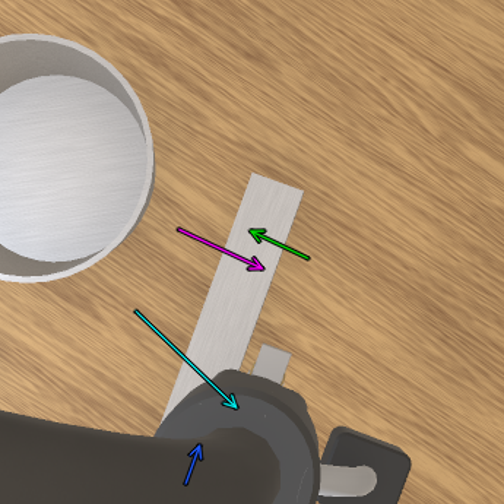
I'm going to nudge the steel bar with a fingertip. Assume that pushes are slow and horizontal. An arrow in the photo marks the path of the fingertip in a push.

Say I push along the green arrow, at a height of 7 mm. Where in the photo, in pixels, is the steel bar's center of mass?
(230, 313)

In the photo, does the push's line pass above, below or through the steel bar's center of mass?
Above it

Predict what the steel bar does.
It slides, and turns counterclockwise by about 20° (seen from above).
